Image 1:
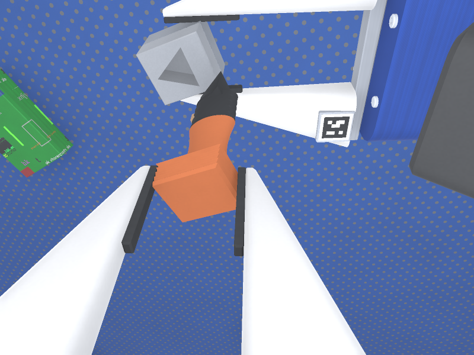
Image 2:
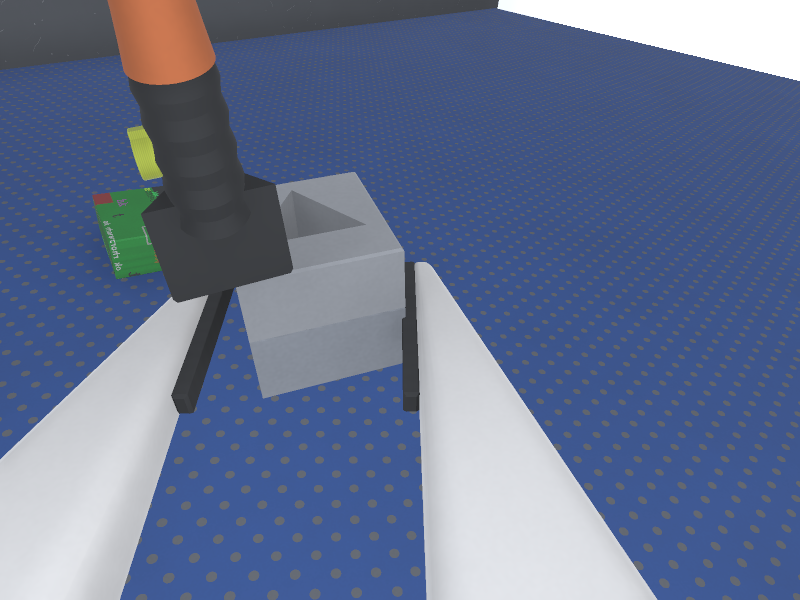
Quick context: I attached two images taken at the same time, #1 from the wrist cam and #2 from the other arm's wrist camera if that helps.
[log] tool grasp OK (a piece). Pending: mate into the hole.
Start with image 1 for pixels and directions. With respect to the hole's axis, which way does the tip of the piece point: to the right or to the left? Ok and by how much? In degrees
0°
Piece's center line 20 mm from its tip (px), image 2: [190, 131]
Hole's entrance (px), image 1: [179, 71]
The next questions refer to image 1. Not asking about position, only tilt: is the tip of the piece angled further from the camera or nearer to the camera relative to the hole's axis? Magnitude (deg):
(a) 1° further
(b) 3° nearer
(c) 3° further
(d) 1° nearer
b
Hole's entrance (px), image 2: [303, 219]
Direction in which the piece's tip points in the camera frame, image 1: [0.07, -0.69, 0.72]
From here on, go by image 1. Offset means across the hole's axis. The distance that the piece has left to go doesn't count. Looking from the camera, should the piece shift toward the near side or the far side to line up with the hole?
Near side
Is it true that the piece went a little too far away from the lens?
Yes
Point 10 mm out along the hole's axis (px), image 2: [295, 161]
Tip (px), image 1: [219, 89]
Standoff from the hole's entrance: 2 mm
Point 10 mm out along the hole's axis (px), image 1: [175, 82]
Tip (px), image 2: [231, 270]
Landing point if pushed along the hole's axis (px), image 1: [219, 87]
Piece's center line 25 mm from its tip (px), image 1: [212, 122]
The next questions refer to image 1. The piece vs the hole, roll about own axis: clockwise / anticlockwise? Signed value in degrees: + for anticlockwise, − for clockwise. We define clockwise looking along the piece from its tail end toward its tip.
3
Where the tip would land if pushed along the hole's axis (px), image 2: [233, 281]
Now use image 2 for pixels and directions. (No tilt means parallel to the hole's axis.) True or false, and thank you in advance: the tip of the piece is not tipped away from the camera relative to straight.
True
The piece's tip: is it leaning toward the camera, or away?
toward
